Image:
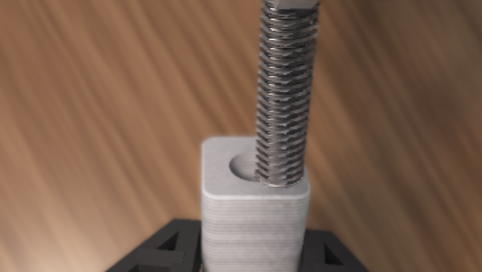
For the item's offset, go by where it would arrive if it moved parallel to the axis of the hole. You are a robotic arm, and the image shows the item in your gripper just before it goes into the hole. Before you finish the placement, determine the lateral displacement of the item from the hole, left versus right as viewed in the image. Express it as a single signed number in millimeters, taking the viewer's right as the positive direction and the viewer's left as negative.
+3.7 mm
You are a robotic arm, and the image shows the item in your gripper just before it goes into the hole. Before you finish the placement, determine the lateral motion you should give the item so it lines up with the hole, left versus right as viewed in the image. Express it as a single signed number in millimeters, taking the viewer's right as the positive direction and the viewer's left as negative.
-3.7 mm
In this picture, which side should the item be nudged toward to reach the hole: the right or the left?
It should be nudged toward the left.
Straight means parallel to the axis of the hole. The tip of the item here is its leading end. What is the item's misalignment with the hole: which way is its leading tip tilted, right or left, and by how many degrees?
Right, 2 degrees
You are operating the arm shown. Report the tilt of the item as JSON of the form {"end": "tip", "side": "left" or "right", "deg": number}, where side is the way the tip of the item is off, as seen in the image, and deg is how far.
{"end": "tip", "side": "right", "deg": 2}
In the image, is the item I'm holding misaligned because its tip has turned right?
Yes
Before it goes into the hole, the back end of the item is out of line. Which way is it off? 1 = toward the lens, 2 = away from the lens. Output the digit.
2
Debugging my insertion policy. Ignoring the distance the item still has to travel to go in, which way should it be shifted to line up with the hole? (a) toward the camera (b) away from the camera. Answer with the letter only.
b
